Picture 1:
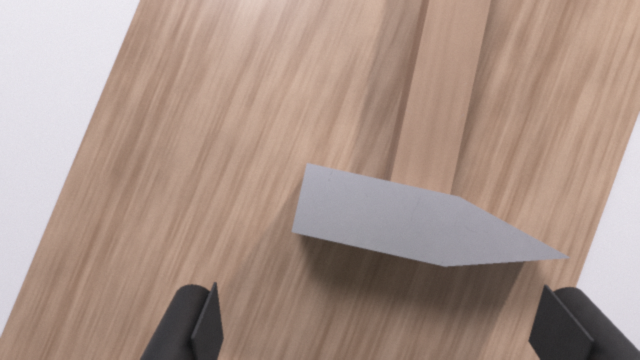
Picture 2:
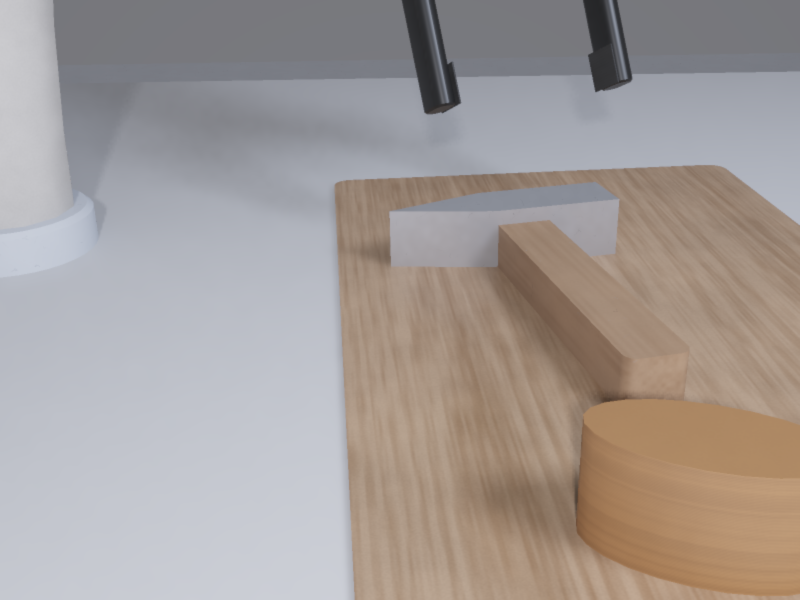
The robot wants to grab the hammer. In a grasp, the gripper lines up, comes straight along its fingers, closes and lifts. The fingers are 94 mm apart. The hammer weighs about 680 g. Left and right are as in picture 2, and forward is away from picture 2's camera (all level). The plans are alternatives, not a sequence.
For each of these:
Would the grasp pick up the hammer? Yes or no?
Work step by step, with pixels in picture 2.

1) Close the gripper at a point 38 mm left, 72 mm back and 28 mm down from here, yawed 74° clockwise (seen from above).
Open fingertips: (401, 172) and (544, 218)
Their height above the table: 47 mm
Way in: clear.
Between the pads: nothing. They close 14 mm short of it.
Answer: No

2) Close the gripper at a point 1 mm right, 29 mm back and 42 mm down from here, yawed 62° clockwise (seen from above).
Open fingertips: (460, 177) and (622, 209)
Their height above the table: 32 mm
Way in: clear.
The fingers overlap it by 2 mm from their tips.
They meet a corner or a slope.
That's too steep for friction to hold.
Answer: No
